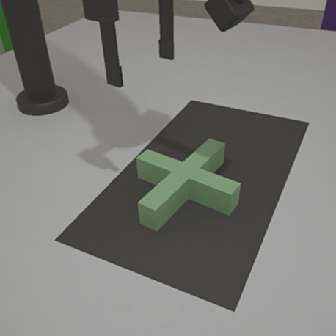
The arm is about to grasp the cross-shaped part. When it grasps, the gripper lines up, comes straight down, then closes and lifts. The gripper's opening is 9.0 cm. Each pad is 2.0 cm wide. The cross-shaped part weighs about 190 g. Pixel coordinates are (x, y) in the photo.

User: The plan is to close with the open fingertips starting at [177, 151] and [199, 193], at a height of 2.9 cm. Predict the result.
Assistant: It's held firmly, and lifts cleanly.
